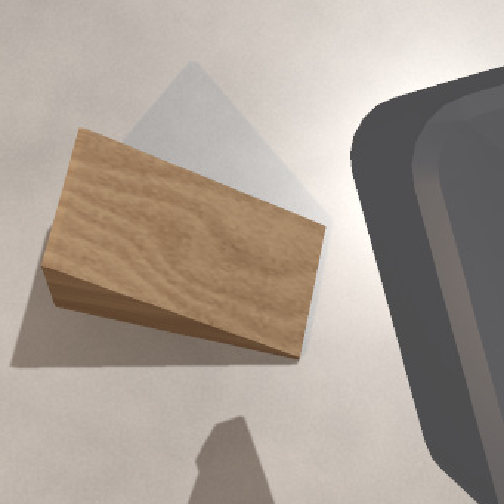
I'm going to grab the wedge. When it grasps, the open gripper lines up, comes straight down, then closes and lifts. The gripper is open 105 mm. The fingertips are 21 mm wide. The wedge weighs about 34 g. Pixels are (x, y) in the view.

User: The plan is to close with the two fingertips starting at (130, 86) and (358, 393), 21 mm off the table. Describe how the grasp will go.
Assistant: It slips out of the fingers as they lift.
